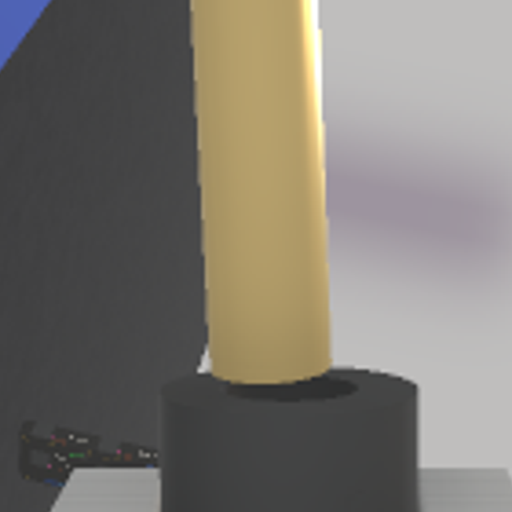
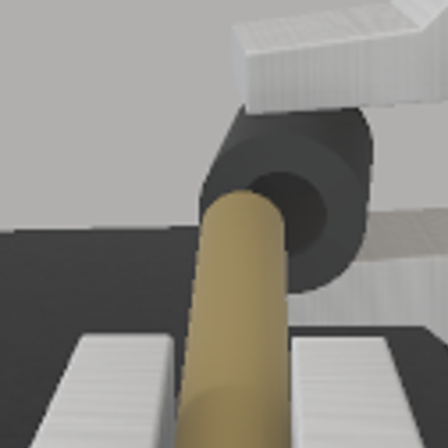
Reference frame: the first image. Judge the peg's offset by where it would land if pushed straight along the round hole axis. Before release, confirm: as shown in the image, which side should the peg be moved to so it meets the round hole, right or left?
Right

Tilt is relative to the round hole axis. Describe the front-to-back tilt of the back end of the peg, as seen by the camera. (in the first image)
Leaning toward the camera

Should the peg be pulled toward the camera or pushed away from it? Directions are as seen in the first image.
pulled

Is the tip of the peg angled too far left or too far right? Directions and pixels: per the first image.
Too far right
